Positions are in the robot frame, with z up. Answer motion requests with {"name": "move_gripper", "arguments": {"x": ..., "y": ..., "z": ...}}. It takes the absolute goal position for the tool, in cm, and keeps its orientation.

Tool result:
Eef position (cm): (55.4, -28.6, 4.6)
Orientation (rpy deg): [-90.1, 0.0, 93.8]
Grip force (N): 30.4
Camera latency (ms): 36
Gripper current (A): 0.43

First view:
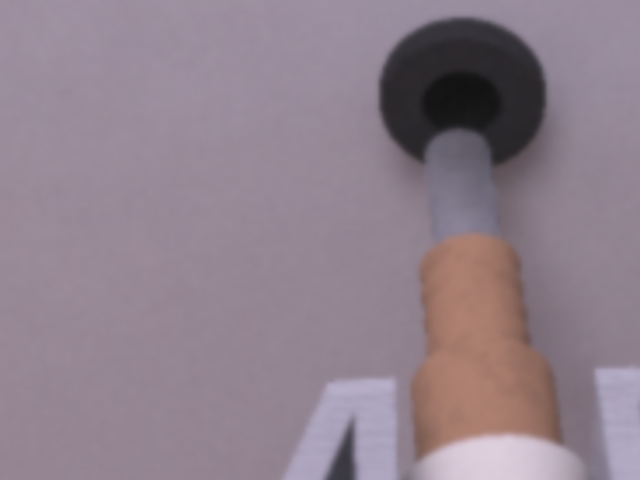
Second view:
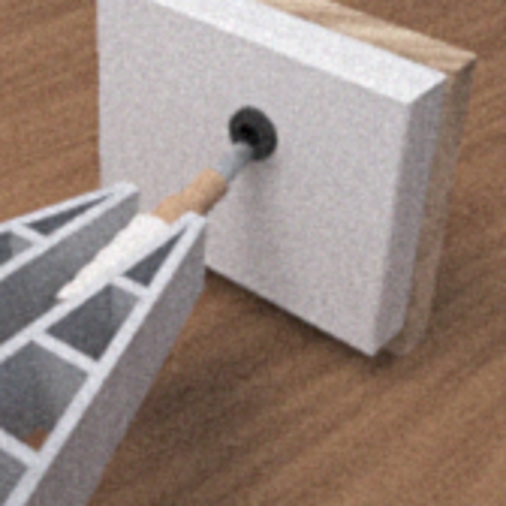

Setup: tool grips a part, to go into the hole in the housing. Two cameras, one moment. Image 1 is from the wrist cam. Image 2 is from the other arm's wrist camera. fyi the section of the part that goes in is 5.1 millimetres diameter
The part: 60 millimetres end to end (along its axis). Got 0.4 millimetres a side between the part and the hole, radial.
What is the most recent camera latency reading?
36 ms

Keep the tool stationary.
{"name": "move_gripper", "arguments": {"x": 55.4, "y": -28.6, "z": 4.6}}
